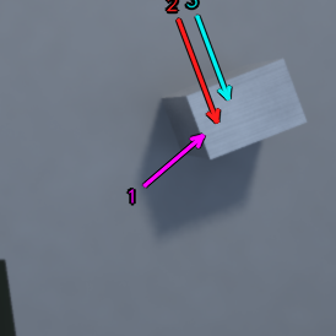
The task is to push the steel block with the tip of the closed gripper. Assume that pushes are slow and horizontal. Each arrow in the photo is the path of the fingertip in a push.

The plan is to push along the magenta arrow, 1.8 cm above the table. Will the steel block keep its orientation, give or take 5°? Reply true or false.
true
